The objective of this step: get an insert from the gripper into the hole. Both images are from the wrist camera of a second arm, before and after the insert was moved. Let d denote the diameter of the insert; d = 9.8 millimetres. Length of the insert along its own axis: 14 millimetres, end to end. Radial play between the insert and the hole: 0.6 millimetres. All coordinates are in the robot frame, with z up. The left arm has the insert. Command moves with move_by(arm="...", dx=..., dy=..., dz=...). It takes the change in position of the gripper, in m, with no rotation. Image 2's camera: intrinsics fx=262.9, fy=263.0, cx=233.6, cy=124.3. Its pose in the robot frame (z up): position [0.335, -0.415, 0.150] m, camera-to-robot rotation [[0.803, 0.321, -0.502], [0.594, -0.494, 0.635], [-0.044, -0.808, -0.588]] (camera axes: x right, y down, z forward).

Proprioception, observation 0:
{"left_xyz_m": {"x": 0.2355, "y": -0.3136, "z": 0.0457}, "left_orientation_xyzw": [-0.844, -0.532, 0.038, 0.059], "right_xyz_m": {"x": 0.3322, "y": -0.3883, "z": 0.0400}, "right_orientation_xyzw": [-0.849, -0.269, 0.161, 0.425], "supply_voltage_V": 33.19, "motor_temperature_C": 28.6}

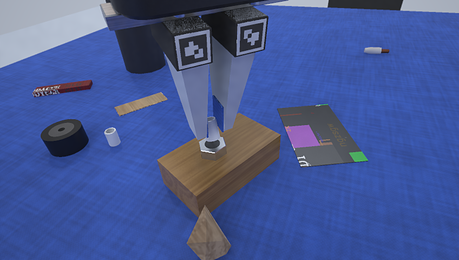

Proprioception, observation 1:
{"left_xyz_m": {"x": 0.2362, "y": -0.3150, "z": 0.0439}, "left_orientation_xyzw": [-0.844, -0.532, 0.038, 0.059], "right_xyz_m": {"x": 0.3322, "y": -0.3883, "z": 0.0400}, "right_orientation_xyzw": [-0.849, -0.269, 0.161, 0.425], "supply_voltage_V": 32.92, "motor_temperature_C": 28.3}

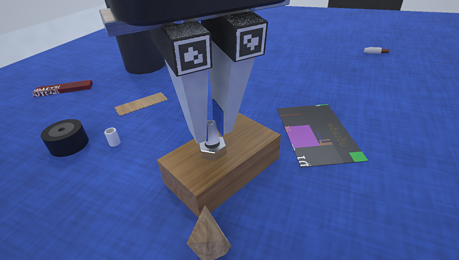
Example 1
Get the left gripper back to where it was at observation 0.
move_by(arm="left", dx=-0.0007, dy=0.0014, dz=0.0018)

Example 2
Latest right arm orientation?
[-0.849, -0.269, 0.161, 0.425]
